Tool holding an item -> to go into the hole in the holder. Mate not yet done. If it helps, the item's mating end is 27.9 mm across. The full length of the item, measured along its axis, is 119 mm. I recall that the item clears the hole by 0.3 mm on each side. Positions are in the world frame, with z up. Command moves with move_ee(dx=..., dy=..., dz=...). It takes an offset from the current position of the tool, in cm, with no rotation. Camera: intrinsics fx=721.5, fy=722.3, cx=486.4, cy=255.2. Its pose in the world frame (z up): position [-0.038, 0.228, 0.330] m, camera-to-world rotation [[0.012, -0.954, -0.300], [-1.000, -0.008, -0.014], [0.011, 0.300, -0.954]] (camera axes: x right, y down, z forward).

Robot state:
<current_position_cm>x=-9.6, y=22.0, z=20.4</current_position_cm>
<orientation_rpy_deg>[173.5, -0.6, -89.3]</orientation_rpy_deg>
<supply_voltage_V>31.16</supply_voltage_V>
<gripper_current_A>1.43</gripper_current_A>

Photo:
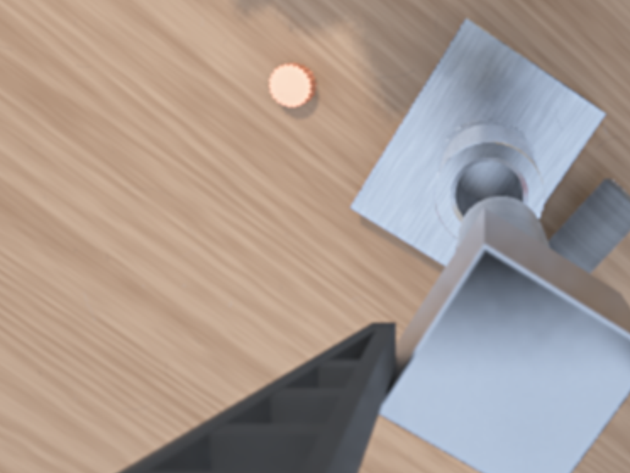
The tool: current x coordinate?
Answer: -9.6
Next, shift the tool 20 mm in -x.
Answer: move_ee(dx=-2.0, dy=0.0, dz=0.0)
